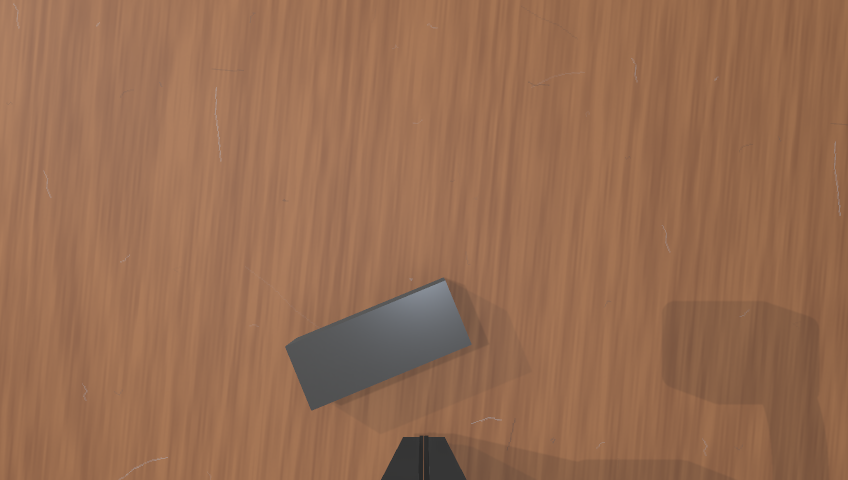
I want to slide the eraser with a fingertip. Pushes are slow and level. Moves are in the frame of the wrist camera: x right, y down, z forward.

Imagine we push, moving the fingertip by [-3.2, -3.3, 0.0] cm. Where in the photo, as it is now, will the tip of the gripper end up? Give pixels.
[323, 342]

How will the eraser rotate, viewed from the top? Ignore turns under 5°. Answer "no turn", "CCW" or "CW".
CW
